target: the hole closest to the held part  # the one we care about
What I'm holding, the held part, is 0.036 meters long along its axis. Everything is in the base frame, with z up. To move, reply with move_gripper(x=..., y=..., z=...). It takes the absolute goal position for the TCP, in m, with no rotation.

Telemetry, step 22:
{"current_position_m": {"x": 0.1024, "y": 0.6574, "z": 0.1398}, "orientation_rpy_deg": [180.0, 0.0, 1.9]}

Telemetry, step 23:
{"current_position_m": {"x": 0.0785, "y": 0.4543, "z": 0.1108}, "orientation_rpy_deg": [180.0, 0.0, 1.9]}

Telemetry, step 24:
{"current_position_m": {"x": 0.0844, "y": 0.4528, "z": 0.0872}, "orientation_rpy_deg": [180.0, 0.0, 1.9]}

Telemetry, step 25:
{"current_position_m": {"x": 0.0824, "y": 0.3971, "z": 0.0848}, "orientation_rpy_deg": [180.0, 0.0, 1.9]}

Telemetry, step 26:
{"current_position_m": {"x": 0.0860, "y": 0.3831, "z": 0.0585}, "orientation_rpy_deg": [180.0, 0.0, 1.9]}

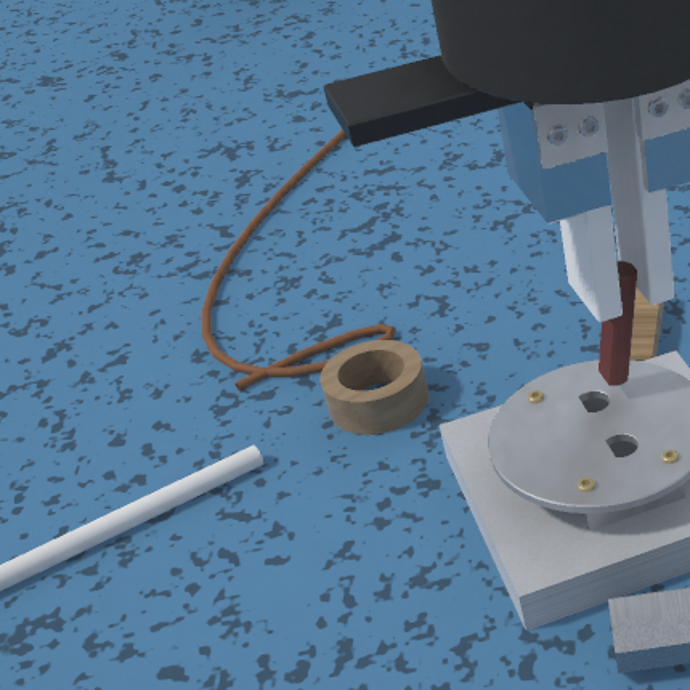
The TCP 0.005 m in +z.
move_gripper(x=0.0860, y=0.3831, z=0.0635)
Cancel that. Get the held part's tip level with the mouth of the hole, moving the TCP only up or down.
move_gripper(x=0.0860, y=0.3831, z=0.0531)
